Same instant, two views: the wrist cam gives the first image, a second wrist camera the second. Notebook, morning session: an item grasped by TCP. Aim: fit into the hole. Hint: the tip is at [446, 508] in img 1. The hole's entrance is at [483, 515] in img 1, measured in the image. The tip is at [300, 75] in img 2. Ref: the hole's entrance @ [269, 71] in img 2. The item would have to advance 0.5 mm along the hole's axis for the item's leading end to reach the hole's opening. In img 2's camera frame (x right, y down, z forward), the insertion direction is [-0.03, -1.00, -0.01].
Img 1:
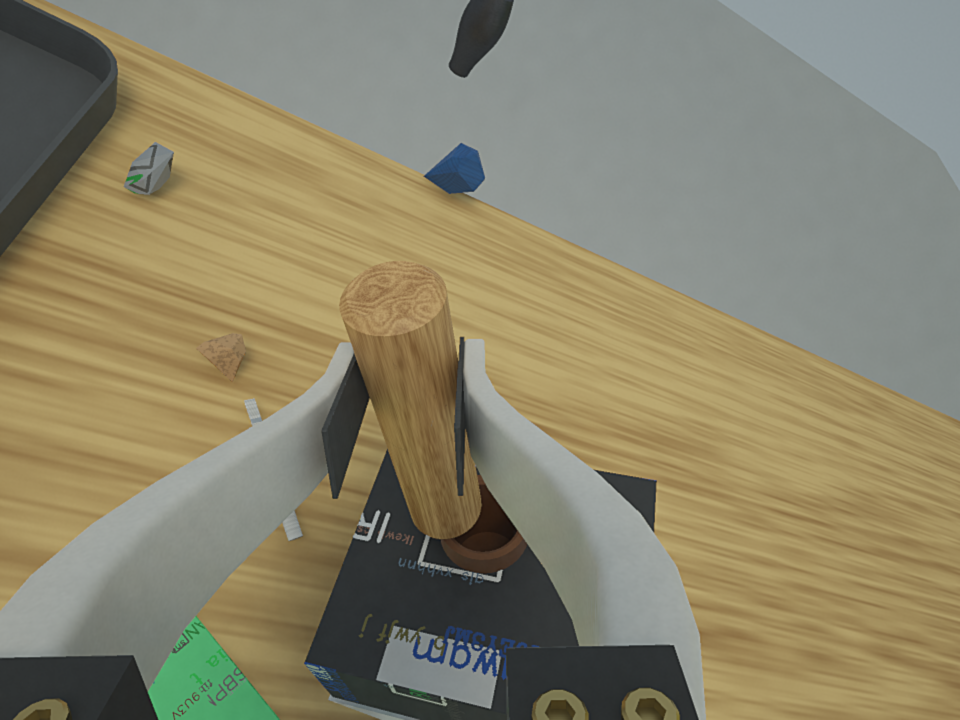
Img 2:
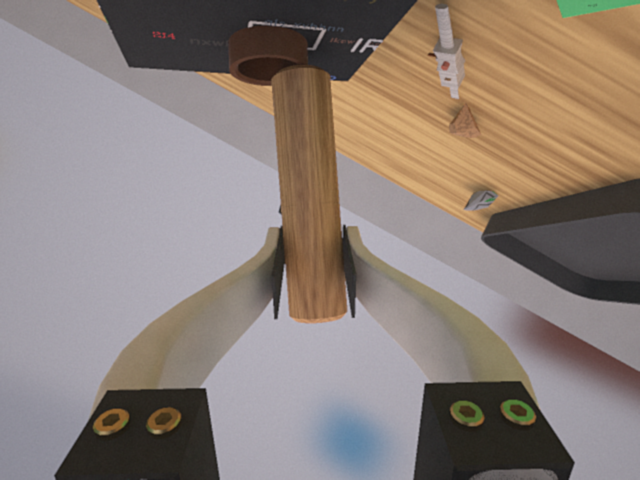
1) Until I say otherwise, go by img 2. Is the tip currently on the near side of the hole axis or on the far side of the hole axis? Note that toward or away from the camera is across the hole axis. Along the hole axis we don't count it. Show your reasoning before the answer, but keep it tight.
Img 2: tip at [300, 75], hole at [269, 71]
Img 1: tip at [446, 508], hole at [483, 515]
Let g be the gap along the axis, d the offset away from img 2's camera, and s the offset to the right in img 2
s ≈ 12.0 mm
In img 2 it looks 1.0 mm out along the axis: 0.93 g + 0.37 d - 0.01 s = 1.0
In img 1 it looks 3.1 mm out along the axis: 0.46 g + 0.88 d + 0.1 s = 3.1
Solving: g = 0.4 mm, d = 1.9 mm
So: far side
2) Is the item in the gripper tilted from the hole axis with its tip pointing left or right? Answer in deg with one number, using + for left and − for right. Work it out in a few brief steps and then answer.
Tip at [300, 75]
50 mm back along its center line: [310, 203]
If it were straight, that would be at [305, 203]
The difference has a component of 5.1 px right
At about 2.56 px/mm, that's 5.1 / 2.56 = 2.0 mm
Its tail end leans asin(2.0 / 50) = 2° that way, so its tip points left
So: 2
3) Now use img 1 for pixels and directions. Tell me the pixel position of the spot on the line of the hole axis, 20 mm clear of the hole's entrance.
[480, 483]
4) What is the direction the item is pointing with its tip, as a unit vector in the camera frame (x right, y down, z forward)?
[0.09, 0.66, 0.75]
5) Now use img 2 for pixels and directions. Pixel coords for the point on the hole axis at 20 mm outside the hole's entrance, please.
[271, 124]
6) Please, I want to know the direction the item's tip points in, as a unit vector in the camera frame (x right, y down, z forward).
[-0.07, -1.00, -0.01]
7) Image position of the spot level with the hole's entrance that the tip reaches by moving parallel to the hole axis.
[300, 73]
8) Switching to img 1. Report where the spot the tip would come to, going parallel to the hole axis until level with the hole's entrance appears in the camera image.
[446, 509]
